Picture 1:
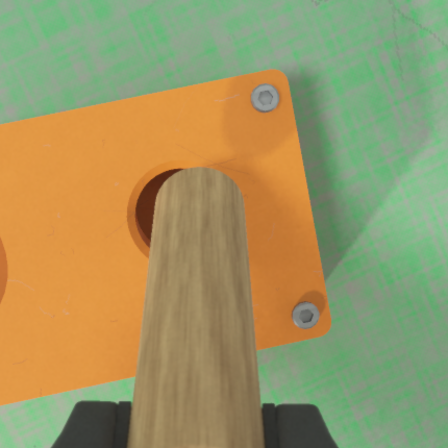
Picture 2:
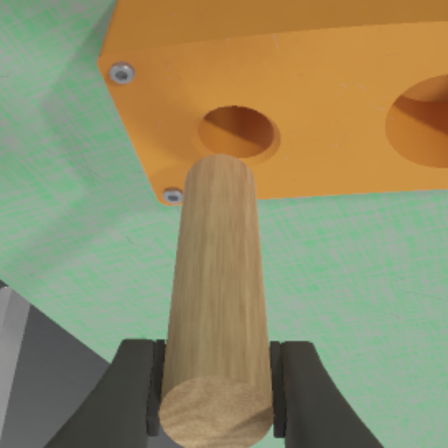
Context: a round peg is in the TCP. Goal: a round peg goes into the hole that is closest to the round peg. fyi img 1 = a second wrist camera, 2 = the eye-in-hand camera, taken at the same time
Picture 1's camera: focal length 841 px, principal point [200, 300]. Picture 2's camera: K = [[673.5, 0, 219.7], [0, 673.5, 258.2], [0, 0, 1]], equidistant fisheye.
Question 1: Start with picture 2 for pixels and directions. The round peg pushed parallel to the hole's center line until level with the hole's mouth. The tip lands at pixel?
[224, 143]

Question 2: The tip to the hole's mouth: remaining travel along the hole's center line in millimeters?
14.3 mm

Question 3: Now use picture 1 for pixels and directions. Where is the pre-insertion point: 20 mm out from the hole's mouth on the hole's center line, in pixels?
[186, 221]

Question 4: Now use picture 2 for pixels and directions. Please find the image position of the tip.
[219, 186]

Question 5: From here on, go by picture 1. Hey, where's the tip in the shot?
[199, 208]

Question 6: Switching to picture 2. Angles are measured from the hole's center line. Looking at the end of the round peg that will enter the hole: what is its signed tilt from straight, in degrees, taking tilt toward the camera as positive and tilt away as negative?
-24°

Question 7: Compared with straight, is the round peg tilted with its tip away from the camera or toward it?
It's tilted with its tip away from the camera.

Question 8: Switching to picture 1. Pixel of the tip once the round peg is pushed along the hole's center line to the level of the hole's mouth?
[195, 205]

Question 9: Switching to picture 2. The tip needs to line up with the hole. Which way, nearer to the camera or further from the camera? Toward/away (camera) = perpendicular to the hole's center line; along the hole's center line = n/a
Nearer

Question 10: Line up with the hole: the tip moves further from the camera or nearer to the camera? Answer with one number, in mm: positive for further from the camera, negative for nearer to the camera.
-2.3

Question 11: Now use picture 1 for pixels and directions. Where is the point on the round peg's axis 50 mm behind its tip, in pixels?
[197, 367]

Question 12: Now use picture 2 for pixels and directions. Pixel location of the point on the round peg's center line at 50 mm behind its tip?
[218, 314]

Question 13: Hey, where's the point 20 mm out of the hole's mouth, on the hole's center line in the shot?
[230, 200]

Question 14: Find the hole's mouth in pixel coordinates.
[235, 138]

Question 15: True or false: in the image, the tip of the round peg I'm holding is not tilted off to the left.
False

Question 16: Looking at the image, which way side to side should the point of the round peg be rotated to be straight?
Right

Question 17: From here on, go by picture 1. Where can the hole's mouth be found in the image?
[181, 215]

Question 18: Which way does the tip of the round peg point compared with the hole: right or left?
Right
